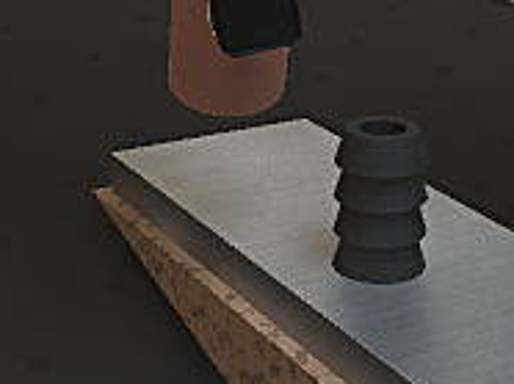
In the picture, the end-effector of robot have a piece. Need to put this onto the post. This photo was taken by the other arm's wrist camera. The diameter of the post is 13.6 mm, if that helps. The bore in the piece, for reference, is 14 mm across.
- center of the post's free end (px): (382, 127)
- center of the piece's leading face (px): (226, 83)
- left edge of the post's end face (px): (345, 127)
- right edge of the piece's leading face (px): (284, 87)
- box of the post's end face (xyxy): [345, 116, 420, 140]
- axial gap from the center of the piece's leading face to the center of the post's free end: 2.9 mm
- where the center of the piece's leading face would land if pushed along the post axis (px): (226, 101)

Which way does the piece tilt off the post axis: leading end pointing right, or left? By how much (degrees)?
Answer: 5° left

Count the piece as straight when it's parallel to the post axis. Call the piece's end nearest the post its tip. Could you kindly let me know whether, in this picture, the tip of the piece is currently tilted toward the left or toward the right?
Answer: The tip is tilted toward the left.

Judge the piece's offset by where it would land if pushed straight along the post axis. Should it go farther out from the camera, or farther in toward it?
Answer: Farther in toward the camera, 11.3 mm.

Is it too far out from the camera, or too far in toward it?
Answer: Too far out from the camera, 11.3 mm.

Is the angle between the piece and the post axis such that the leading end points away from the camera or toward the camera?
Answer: away

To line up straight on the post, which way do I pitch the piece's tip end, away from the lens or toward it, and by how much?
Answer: Toward the lens, 19°
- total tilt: 19°
